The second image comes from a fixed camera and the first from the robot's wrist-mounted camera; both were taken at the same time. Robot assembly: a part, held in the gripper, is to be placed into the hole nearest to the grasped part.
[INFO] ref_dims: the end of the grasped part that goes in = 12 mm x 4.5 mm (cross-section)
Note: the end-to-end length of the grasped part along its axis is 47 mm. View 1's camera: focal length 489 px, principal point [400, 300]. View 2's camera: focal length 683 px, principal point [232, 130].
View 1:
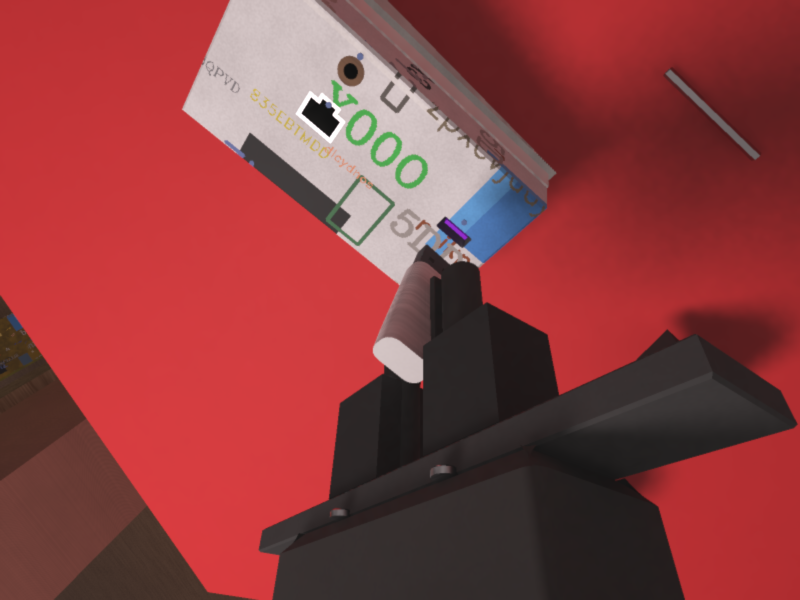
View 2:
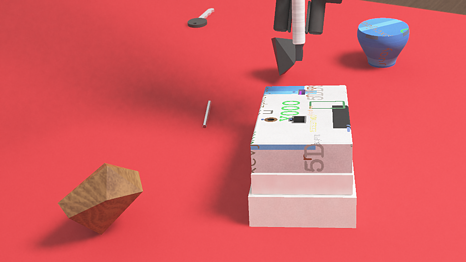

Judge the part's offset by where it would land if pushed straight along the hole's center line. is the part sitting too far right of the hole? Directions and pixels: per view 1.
no
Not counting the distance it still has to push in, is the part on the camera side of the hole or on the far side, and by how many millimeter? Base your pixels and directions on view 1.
On the camera side, 2 mm.
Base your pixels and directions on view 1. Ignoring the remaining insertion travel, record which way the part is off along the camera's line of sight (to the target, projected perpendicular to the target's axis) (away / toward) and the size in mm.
Toward, 2 mm
